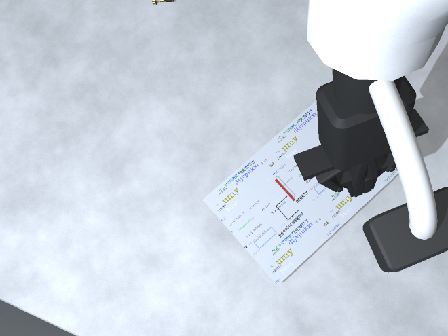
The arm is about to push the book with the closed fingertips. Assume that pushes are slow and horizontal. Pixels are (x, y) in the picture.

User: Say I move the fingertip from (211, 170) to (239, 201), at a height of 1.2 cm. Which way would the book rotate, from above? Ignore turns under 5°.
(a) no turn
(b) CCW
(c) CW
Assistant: b
